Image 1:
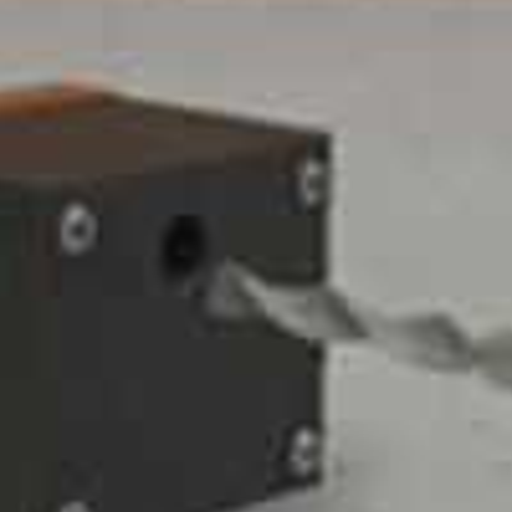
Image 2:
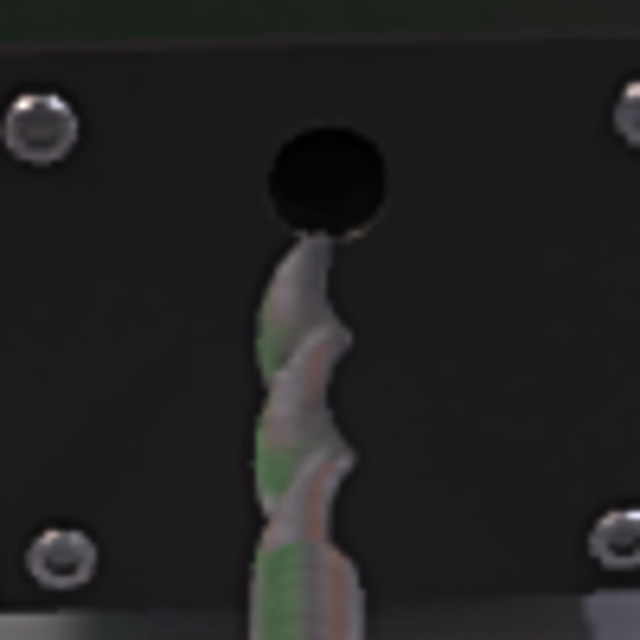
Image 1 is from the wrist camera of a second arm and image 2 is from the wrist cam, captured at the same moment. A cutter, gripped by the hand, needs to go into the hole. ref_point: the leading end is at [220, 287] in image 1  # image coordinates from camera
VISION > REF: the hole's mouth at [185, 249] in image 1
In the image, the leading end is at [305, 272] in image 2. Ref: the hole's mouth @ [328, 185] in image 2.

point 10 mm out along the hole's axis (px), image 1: [252, 263]
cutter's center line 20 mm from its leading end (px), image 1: [355, 321]
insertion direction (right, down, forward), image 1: [-0.70, -0.12, 0.70]
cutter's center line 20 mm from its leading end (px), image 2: [305, 419]
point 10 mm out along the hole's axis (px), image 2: [339, 250]
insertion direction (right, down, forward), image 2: [-0.07, -0.57, 0.82]
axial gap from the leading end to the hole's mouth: 0.007 m
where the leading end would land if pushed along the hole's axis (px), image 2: [298, 224]
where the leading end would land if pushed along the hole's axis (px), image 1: [172, 276]

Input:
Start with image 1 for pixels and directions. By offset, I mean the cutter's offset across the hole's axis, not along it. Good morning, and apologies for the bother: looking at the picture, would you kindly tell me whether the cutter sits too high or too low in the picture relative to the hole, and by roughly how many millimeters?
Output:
Too low, by 3 mm

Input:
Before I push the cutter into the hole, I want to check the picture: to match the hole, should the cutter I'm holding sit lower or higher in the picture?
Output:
higher

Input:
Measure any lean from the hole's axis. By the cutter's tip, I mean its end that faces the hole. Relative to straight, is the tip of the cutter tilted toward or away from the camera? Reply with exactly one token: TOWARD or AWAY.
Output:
AWAY

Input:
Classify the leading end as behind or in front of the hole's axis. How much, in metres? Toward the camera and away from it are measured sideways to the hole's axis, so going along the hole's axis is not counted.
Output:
in front, 0.001 m

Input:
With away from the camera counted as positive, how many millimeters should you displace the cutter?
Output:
1 mm
